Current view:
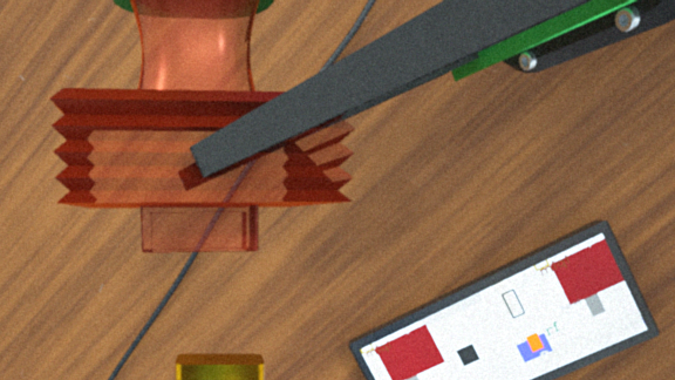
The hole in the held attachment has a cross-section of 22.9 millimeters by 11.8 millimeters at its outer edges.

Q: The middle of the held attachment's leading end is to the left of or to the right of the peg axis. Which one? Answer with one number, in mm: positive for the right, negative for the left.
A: -5.3
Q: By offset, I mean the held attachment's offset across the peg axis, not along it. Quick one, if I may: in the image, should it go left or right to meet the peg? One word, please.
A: right
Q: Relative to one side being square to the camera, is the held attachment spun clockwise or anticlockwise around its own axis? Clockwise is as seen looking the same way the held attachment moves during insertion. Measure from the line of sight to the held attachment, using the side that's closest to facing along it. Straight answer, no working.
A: anticlockwise
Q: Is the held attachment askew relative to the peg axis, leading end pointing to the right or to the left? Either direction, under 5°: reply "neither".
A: neither
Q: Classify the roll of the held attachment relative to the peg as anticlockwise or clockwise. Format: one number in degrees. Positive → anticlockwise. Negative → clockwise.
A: 6
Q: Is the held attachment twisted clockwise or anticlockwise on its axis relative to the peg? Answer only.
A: anticlockwise
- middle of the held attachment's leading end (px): (198, 250)
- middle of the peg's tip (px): (219, 359)
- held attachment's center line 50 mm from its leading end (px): (195, 29)
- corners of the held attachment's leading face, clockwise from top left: (143, 249), (247, 247), (259, 251), (141, 252)
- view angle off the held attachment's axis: 87°
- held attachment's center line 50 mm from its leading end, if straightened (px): (196, 30)
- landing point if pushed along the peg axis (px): (199, 359)
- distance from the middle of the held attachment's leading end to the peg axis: 5.3 mm
